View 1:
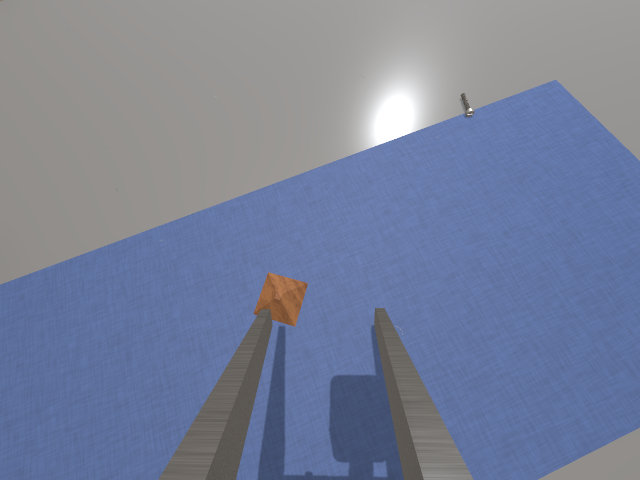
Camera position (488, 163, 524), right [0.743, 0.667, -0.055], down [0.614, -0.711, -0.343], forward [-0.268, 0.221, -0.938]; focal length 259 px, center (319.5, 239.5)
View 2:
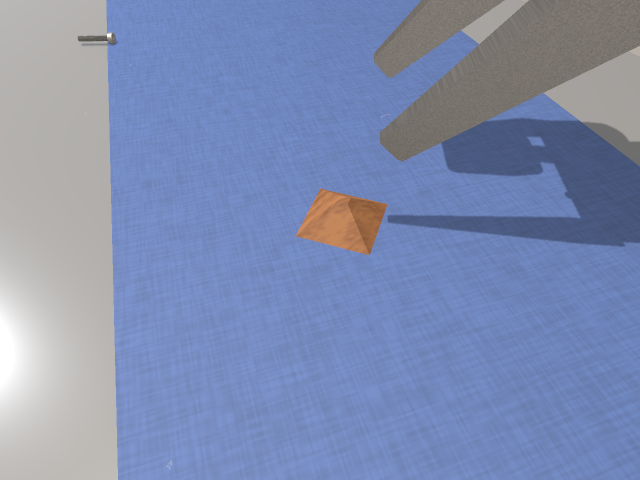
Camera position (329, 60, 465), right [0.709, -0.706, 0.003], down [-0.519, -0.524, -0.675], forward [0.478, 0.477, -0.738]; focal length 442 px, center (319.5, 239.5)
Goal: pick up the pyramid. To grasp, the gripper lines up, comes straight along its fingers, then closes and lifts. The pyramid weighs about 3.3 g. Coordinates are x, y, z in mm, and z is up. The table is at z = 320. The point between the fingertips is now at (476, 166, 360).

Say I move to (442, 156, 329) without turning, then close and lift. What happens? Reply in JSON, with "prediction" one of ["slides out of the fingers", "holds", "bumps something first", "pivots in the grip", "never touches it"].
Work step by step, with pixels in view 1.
Open fingertips: (241, 298) and (324, 297)
Their height above the table: 9 mm
Way in: clear.
The fingers overlap it by 5 mm from their tips.
They meet a corner or a slope.
That's too steep for friction to hold.
Answer: {"prediction": "slides out of the fingers"}
